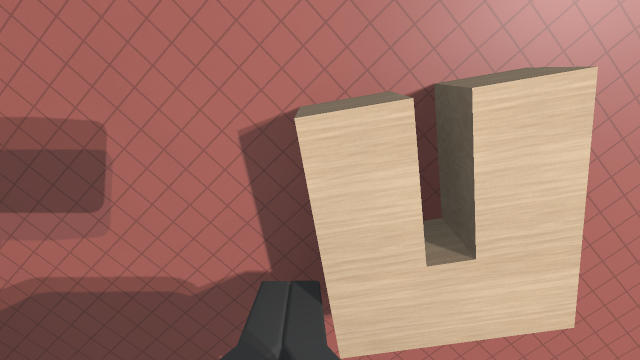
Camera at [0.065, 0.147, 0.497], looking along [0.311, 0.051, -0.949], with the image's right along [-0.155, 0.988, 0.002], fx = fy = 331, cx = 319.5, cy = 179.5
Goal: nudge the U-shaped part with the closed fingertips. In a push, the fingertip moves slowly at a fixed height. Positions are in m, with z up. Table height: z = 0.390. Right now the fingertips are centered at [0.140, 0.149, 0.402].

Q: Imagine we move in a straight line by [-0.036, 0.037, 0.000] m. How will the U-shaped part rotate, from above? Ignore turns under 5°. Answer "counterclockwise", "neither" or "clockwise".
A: neither

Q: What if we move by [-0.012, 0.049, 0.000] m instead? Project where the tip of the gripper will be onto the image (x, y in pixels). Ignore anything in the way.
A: [437, 286]
